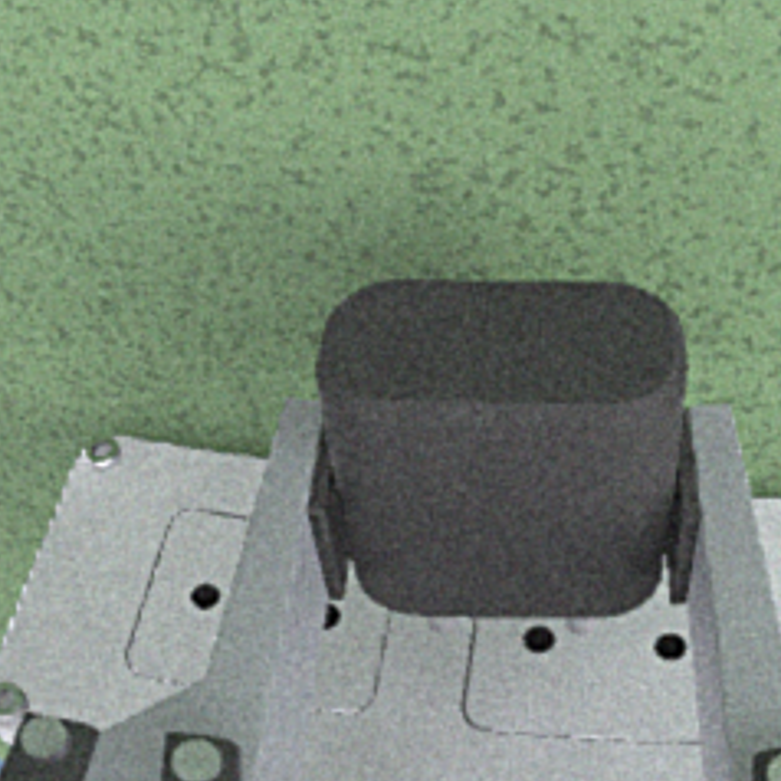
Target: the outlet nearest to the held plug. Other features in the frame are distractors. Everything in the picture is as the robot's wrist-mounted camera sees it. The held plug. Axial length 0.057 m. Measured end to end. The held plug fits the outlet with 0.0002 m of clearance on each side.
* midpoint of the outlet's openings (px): (604, 643)
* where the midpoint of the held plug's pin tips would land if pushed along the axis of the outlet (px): (514, 651)
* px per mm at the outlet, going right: 6.9
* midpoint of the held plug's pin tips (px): (512, 624)

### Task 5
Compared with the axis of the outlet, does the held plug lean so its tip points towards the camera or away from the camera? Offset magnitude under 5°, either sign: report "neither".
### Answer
towards

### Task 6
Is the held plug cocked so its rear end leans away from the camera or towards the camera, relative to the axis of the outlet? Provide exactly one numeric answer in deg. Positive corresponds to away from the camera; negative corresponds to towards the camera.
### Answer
+6

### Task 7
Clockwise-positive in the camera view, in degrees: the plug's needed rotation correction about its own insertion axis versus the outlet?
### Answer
5°
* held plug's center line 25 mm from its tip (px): (507, 521)
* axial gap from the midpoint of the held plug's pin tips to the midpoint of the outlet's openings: 9.4 mm
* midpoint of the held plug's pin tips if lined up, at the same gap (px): (606, 617)
